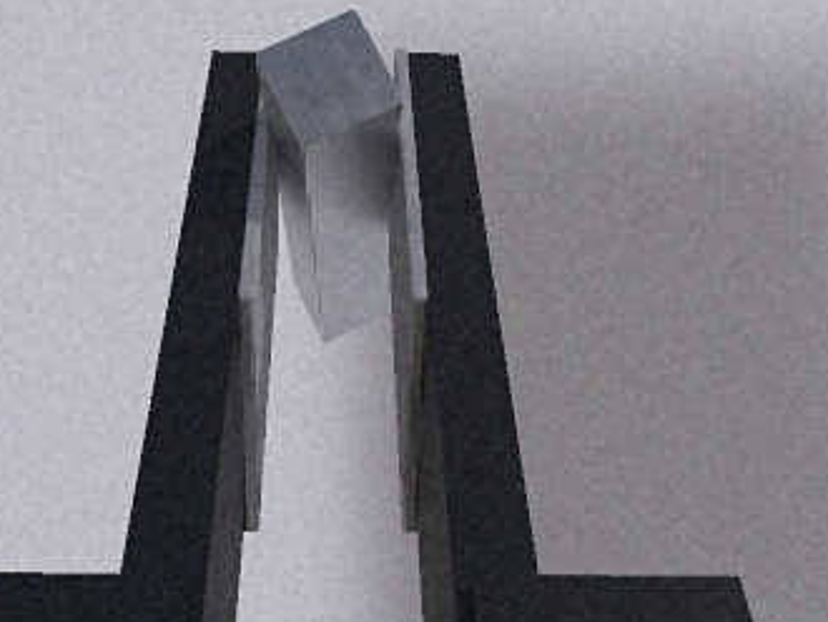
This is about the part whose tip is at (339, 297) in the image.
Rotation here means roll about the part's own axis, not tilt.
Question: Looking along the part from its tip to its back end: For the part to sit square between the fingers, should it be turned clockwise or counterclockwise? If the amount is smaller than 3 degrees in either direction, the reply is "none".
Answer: Counterclockwise
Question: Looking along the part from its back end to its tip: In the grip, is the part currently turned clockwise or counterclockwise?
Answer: Counterclockwise
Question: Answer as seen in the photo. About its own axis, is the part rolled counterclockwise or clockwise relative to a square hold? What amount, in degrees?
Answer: 27 degrees counterclockwise
